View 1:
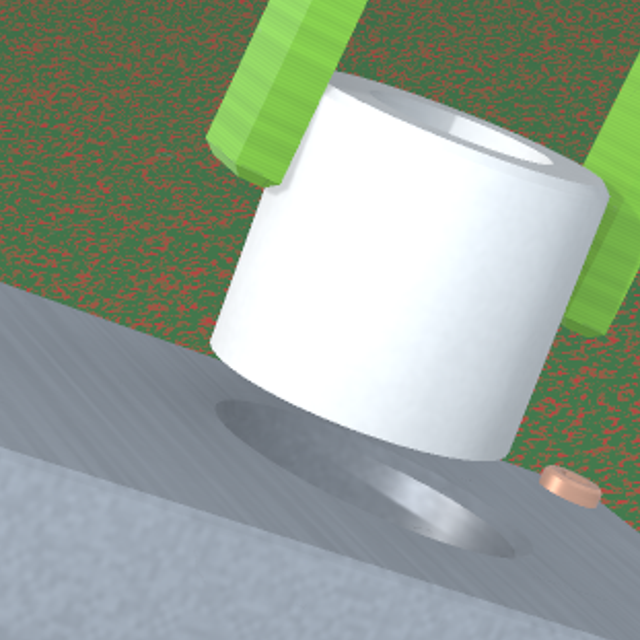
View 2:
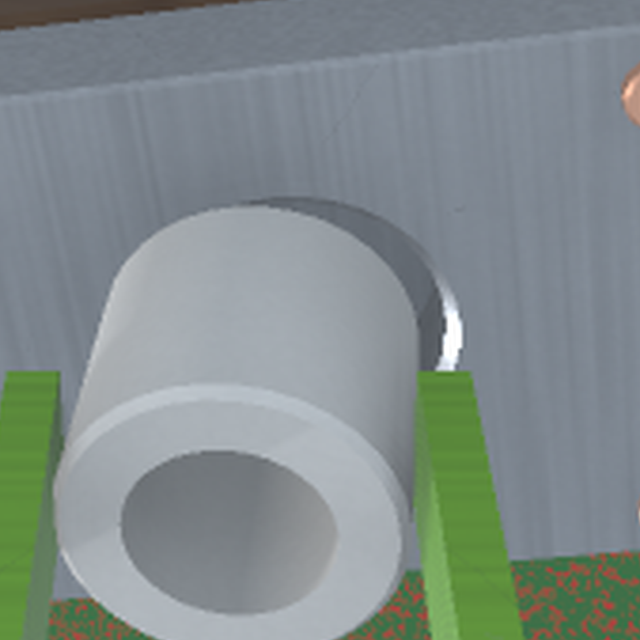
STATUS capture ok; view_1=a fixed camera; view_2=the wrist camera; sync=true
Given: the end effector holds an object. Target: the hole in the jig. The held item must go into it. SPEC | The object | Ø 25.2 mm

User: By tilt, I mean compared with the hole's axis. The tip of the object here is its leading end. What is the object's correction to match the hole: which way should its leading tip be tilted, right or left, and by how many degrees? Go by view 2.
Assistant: Left, 4.6 degrees
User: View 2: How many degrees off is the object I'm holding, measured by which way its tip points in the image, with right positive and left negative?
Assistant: 4.6°
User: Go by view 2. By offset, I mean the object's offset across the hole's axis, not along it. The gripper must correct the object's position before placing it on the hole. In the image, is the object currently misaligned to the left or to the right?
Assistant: To the left
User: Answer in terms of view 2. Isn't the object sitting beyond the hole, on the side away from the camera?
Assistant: No
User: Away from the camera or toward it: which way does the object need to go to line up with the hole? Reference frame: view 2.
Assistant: away
